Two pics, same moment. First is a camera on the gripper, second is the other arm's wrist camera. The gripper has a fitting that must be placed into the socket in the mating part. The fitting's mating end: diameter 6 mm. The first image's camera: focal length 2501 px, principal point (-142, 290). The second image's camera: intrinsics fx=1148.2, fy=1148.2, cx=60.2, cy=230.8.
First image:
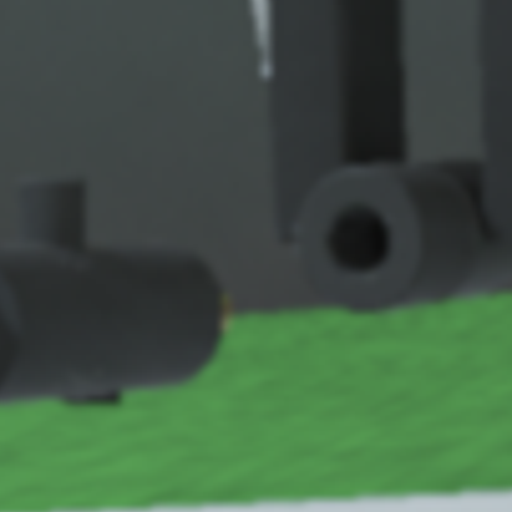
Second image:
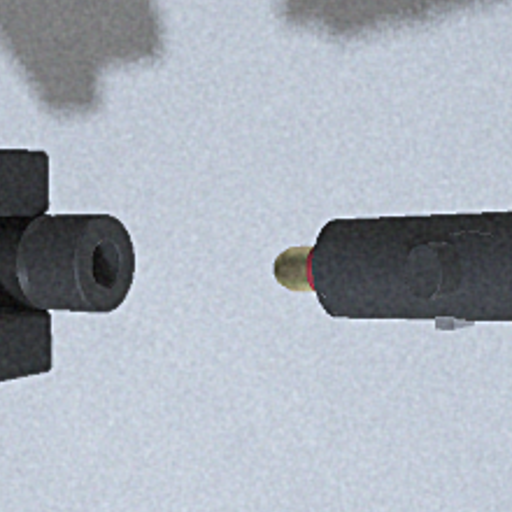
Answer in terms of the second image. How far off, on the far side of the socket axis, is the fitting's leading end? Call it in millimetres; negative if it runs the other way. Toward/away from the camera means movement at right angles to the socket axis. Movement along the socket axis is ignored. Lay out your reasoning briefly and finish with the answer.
The second image: tip at (282, 269), socket at (107, 263)
The first image: tip at (210, 312), socket at (358, 241)
Let g be the gap along the axis, d the offset away from the second image's camera, and s the offset downward in the second image
s ≈ 0.1 mm
In the second image it looks 23.2 mm out along the axis: 0.79 g + 0.61 d = 23.2
In the first image it looks 4.7 mm across the axis (down is positive): 0.98 d - 0.18 s = 4.7
Solving: g = 25.6 mm, d = 4.8 mm
Answer: 4.8
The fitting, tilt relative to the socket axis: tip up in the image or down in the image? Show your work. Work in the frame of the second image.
Tip at (282, 269)
20 mm back along its center line: (424, 267)
If it were straight, that would be at (428, 273)
The difference has a component of 5.9 px up in the image
At about 8.26 px/mm, that's 5.9 / 8.26 = 0.7 mm
Its rear end leans asin(0.7 / 20) = 2° that way, so its tip points down in the image
Answer: Down
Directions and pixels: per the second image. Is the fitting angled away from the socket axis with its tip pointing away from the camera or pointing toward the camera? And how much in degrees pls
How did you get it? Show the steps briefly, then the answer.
Tip at (282, 269)
20 mm back along its center line: (424, 267)
If it were straight, that would be at (428, 273)
The difference has a component of 3.5 px toward the camera
At about 3.29 px/mm, that's 3.5 / 3.29 = 1.1 mm
Its rear end leans asin(1.1 / 20) = 3° that way, so its tip points away from the camera
Answer: Away, 3°
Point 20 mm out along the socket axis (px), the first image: (247, 254)
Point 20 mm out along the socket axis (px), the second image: (226, 267)
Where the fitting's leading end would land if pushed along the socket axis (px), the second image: (127, 264)
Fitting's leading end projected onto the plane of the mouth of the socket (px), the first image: (355, 290)
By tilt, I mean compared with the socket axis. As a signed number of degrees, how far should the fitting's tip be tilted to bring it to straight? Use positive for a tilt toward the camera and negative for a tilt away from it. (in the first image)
+3°
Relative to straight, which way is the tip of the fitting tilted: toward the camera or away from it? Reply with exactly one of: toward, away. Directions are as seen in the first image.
away
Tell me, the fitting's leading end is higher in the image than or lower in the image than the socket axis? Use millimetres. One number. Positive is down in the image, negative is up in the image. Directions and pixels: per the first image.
4.7
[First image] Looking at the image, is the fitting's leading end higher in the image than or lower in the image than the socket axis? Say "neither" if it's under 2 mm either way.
Lower
